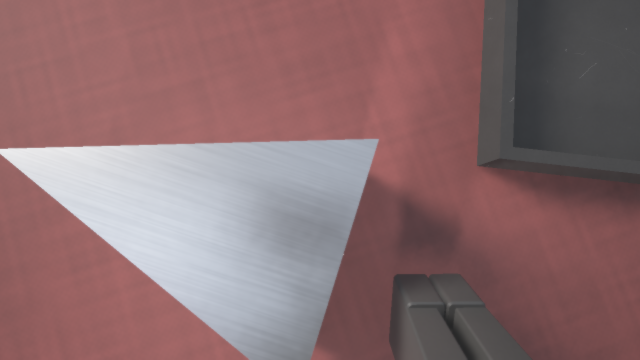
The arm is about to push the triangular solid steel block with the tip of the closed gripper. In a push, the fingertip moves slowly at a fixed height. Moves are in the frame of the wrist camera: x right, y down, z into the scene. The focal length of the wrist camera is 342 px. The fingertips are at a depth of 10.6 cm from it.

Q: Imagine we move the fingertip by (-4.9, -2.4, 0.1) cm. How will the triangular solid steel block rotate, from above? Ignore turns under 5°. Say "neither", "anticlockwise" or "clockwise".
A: neither

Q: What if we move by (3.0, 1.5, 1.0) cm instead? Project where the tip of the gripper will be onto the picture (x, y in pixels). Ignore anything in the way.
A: (504, 342)

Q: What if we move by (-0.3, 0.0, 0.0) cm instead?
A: (415, 308)
